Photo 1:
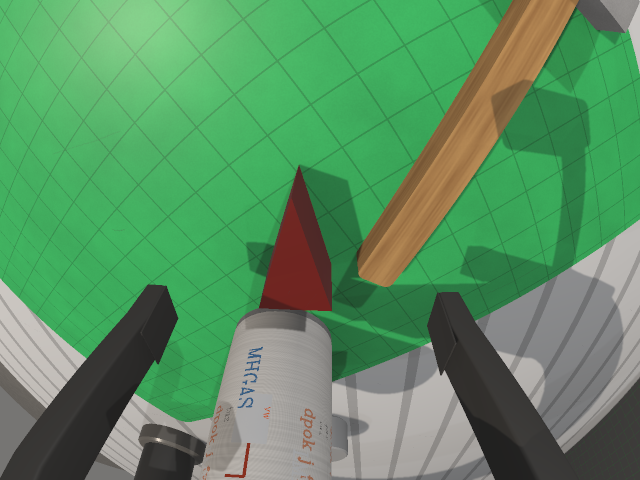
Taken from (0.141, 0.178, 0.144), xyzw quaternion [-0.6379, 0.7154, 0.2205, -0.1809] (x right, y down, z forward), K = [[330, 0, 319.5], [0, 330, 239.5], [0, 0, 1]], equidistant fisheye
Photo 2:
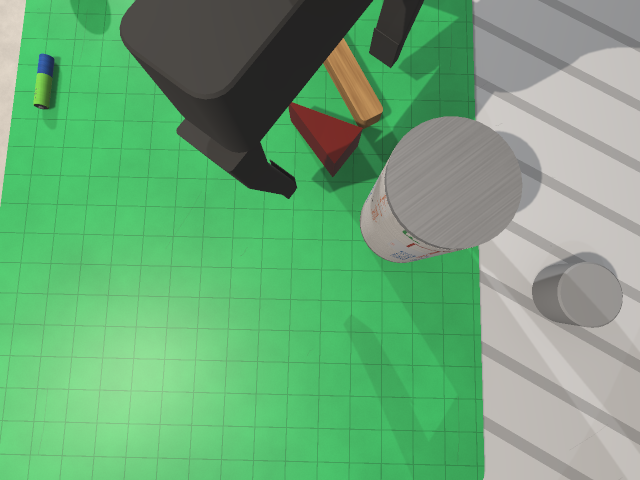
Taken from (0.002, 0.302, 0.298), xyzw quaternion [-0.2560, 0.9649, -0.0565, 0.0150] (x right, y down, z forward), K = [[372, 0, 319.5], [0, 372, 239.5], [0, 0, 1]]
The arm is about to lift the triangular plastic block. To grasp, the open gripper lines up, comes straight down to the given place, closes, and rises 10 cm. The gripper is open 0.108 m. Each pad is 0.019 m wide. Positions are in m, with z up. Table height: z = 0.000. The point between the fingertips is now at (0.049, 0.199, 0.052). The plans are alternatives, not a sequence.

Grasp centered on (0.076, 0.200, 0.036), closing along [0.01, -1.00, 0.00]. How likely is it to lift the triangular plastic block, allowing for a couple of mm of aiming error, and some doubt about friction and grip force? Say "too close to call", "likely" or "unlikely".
too close to call

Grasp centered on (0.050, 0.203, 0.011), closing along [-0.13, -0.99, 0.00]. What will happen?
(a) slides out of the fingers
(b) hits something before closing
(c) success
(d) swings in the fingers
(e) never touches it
b

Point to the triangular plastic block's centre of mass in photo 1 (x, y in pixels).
(297, 254)

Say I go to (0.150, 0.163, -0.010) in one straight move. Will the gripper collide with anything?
Yes
